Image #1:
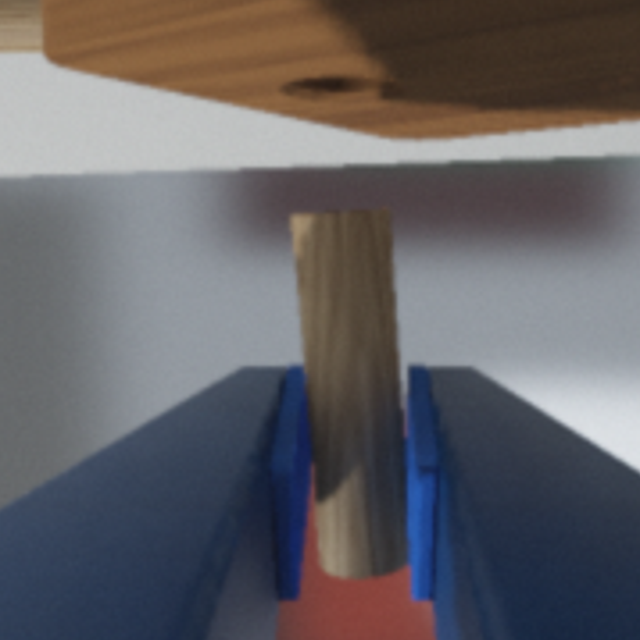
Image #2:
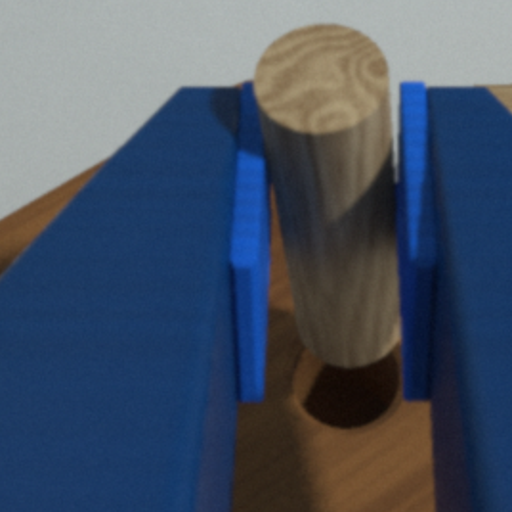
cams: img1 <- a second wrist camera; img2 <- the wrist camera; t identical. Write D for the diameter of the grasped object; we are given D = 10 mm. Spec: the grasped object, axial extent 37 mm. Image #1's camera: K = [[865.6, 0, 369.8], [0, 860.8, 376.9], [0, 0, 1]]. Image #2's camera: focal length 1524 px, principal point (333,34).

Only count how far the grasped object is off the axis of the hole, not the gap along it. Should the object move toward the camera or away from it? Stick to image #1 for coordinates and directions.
toward
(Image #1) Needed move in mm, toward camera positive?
0.9 mm
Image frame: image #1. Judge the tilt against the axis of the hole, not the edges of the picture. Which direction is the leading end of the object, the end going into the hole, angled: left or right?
left
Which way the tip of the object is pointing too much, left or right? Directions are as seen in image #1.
It points too much to the left.
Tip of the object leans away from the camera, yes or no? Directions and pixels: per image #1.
No
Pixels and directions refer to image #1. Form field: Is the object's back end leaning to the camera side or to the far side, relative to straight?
The back end leans 4° to the far side.
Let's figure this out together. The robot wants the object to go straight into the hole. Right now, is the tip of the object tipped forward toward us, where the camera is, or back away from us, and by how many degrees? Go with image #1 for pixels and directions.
Forward toward us, 4 degrees.
